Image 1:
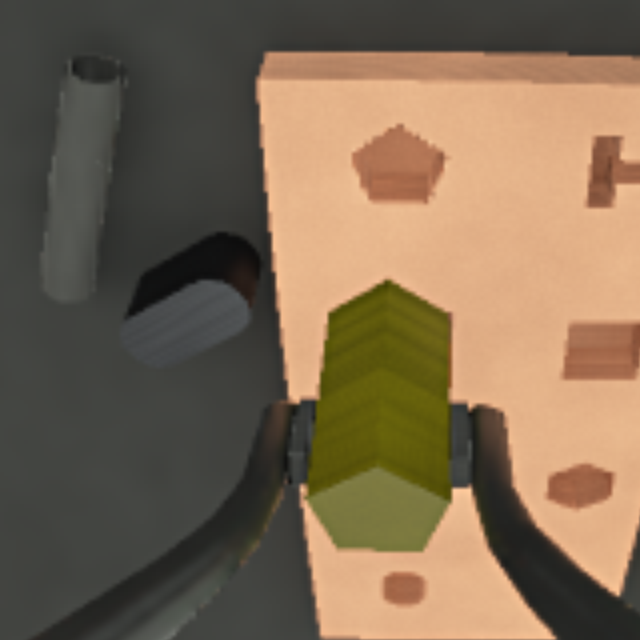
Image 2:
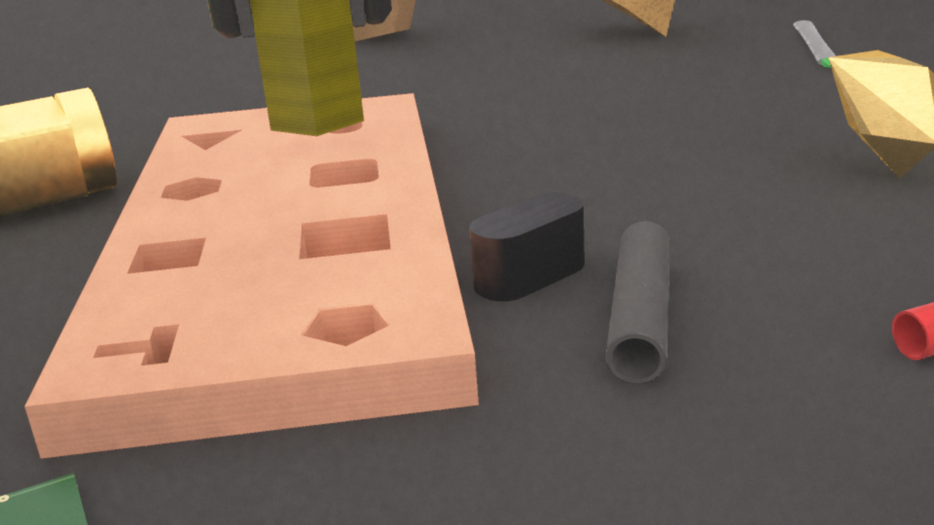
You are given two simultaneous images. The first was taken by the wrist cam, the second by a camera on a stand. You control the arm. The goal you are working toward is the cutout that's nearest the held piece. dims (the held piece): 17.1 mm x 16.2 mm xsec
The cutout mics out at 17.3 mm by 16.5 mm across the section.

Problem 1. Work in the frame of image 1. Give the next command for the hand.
It's lined up and straight, so guide it straight in.
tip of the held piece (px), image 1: [388, 327]
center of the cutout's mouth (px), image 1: [398, 169]
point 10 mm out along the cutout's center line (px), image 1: [396, 200]
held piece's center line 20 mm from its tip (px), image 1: [383, 429]
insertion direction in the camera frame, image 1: [0.00, -0.55, 0.83]
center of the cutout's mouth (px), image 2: [345, 322]
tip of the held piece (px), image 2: [317, 121]
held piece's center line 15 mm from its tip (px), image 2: [306, 40]
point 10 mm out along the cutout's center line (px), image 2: [339, 279]
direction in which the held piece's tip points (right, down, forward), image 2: [0.07, 0.90, 0.44]
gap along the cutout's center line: 42.7 mm
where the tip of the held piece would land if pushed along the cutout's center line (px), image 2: [345, 322]
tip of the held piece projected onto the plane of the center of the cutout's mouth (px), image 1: [398, 169]
